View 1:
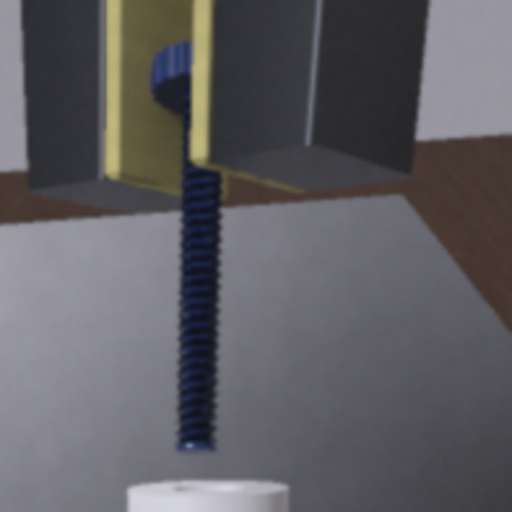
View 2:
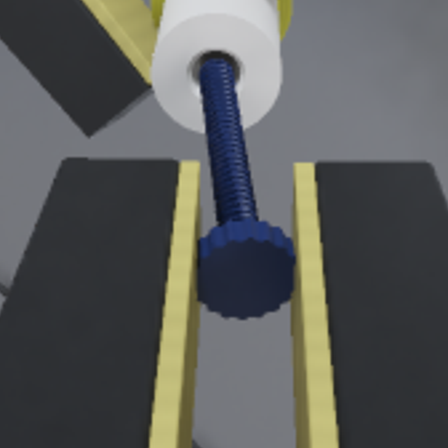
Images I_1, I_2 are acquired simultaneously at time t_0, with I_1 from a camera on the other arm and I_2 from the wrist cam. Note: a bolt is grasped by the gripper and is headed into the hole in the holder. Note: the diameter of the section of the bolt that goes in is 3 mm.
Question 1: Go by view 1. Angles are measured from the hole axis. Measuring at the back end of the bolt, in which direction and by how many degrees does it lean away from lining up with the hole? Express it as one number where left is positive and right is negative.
-2.3°
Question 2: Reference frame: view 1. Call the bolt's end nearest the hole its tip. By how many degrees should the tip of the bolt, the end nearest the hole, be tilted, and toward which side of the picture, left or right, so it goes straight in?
2.3° to the right
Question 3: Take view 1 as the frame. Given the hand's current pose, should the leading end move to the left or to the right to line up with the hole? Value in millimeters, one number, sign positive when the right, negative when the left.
0.8
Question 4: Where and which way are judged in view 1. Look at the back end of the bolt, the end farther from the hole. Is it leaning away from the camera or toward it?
Away
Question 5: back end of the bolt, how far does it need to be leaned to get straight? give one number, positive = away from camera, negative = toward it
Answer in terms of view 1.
-11.7°
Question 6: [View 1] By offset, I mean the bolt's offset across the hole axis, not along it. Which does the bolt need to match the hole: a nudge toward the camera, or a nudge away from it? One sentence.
It needs a nudge away from the camera.
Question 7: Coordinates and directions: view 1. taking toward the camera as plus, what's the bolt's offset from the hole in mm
+0.8 mm
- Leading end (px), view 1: (196, 451)
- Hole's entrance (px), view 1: (208, 488)
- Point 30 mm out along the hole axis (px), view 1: (200, 13)
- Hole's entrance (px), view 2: (216, 75)
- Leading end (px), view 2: (215, 73)
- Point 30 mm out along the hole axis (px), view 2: (202, 249)
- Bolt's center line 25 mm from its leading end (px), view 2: (244, 270)
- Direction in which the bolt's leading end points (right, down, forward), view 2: [-0.09, -0.59, 0.80]
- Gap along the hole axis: 2.6 mm
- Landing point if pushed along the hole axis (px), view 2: (216, 62)
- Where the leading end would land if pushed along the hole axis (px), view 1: (196, 489)
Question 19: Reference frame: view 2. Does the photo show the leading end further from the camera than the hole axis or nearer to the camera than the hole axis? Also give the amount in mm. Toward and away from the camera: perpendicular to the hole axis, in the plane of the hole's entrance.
Nearer, 1.2 mm
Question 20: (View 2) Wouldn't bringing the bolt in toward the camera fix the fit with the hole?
No
